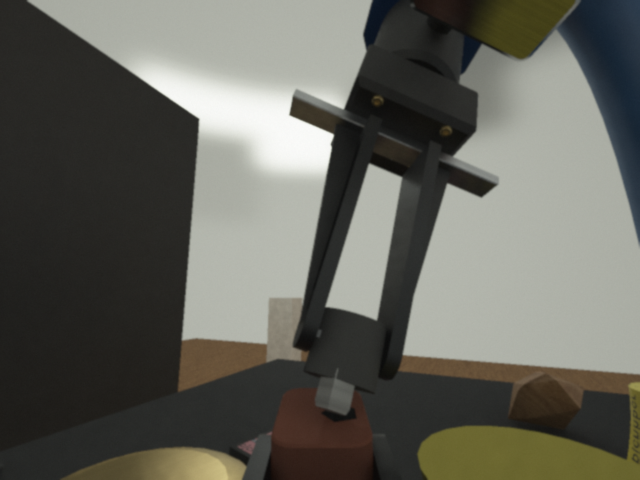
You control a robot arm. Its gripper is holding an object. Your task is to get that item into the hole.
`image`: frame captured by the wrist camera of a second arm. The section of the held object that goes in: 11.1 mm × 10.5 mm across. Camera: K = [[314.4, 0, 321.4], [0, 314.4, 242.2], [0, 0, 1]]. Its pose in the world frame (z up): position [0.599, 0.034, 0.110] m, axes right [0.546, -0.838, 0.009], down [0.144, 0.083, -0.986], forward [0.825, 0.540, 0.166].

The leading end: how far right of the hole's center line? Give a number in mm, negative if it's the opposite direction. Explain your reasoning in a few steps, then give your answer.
Leading end at (331, 411), hole at (339, 413)
Gap along the axis ≈ 2.6 mm
Pushed straight in, it lands at (331, 419)
Its miss has a component of 8.2 px left
Scale that way ≈ 3.23 px/mm
Offset = 8.2 / 3.23 = 2.5 mm
Answer: -2.5

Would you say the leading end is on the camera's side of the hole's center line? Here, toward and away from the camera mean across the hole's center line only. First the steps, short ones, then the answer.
Leading end at (331, 411), hole at (339, 413)
Gap along the axis ≈ 2.6 mm
Pushed straight in, it lands at (331, 419)
Its miss has a component of 7.0 px towards the camera
Scale that way ≈ 1.55 px/mm
Offset = 7.0 / 1.55 = 4.5 mm
Answer: yes

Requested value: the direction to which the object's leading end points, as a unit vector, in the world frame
[-0.44, 0.03, -0.90]

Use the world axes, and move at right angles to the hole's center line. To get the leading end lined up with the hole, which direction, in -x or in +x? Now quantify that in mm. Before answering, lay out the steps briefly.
Move right ≈ 2.5 mm, along [0.51, -0.86, 0.01]
Move away from the camera ≈ 4.5 mm, along [0.86, 0.51, 0.10]
x: 2.5 × 0.51 + 4.5 × 0.86 = 5.1 mm
Answer: +x, 5.1 mm

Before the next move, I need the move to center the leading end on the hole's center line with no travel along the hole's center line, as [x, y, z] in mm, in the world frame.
[5.1, 0.1, 0.4]

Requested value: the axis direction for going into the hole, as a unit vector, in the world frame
[0.09, 0.05, -1.00]

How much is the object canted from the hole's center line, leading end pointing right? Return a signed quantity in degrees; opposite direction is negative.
-15

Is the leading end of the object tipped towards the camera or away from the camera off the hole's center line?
towards

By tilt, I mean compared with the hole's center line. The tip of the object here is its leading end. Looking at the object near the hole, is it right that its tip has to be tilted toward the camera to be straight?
No
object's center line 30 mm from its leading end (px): (354, 318)
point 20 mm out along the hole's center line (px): (339, 348)
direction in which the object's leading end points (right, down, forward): [-0.28, 0.82, -0.50]
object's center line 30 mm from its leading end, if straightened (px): (331, 311)
